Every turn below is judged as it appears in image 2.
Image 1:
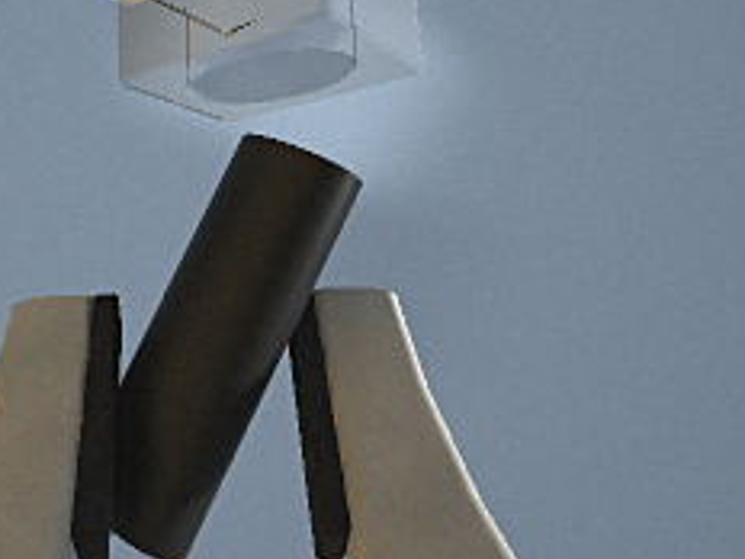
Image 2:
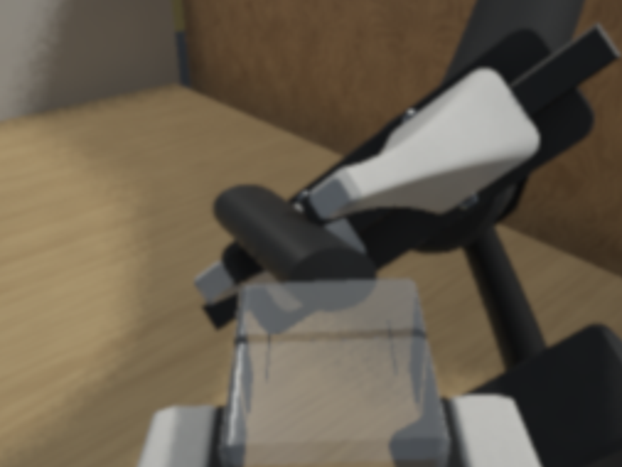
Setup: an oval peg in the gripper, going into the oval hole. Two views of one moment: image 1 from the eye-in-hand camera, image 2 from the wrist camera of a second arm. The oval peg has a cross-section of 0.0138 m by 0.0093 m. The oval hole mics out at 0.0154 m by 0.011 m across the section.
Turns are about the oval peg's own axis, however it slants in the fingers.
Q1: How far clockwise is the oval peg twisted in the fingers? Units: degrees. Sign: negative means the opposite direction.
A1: -27
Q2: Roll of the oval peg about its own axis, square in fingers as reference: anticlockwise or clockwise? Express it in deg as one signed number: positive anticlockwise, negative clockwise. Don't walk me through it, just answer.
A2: 27
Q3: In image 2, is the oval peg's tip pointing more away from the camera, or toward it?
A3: Toward
